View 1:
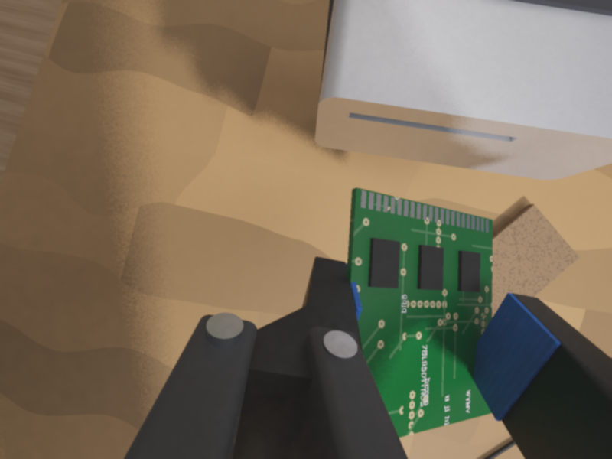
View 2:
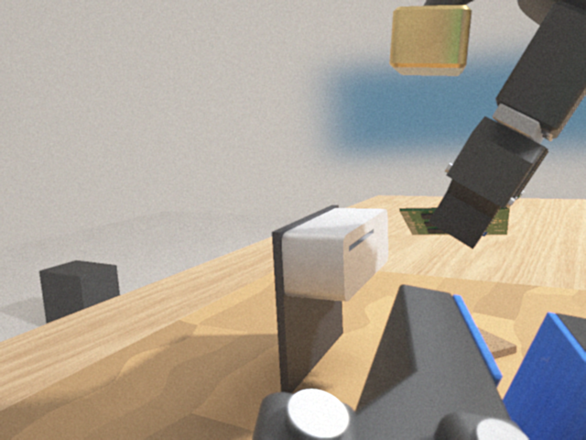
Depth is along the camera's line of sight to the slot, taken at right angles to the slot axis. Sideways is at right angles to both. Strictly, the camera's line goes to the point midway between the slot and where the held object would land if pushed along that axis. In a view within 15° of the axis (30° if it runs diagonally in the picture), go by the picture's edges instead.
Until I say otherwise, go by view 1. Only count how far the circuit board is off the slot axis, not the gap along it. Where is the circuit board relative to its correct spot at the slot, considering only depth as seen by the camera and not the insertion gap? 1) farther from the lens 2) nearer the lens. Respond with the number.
2

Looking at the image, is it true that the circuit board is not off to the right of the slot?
No

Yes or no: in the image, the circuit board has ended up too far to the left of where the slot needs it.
No

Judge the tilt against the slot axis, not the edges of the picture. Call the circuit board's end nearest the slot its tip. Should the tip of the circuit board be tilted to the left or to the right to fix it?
The tip should be tilted to the right.

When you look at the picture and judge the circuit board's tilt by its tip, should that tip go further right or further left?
The tip should go further right.
